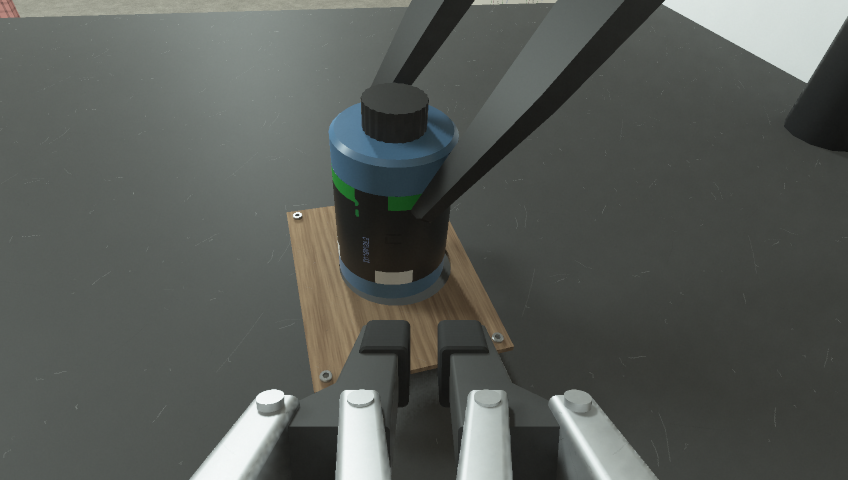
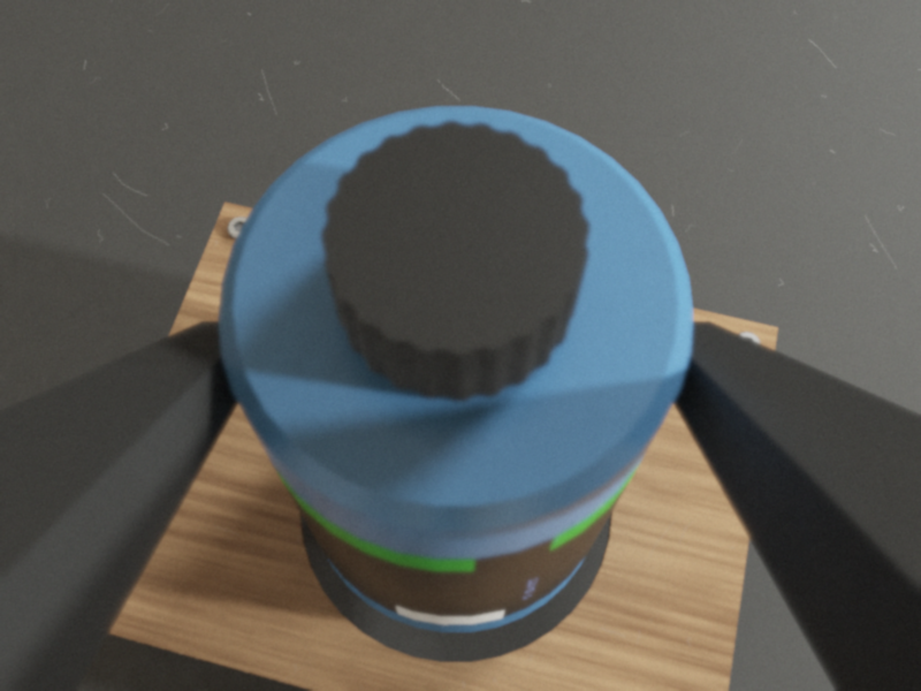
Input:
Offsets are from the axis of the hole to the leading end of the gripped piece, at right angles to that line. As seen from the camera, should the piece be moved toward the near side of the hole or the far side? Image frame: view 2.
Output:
near
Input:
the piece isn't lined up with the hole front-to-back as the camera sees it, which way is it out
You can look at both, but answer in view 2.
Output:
back, away from the camera
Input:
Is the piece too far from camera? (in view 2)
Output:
Yes
